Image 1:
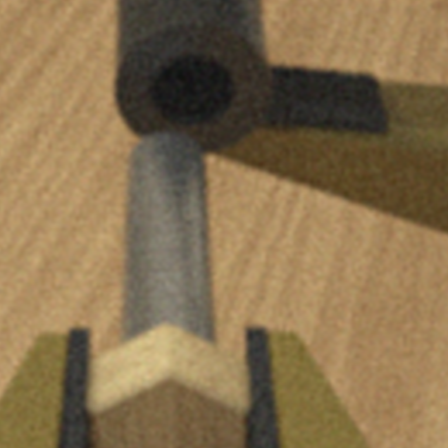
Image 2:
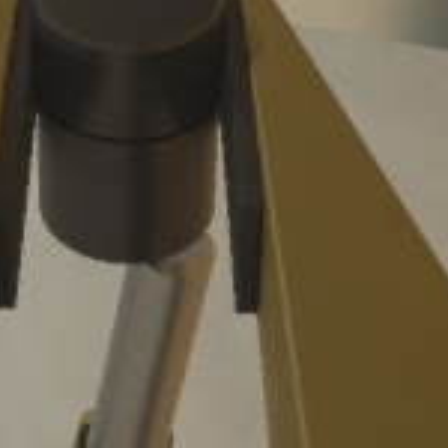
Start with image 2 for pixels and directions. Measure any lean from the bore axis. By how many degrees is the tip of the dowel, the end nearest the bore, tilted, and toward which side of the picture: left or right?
9° to the right
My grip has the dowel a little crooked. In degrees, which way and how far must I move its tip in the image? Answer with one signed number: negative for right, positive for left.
9°
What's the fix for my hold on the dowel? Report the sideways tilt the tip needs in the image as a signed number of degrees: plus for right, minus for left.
-9°
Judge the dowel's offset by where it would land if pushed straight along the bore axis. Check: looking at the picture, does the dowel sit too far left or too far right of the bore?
Too far right
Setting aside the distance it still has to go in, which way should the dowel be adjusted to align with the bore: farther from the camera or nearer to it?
Nearer
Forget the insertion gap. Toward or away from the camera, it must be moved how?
Toward the camera
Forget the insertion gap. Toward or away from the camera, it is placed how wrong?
Too far away from the camera
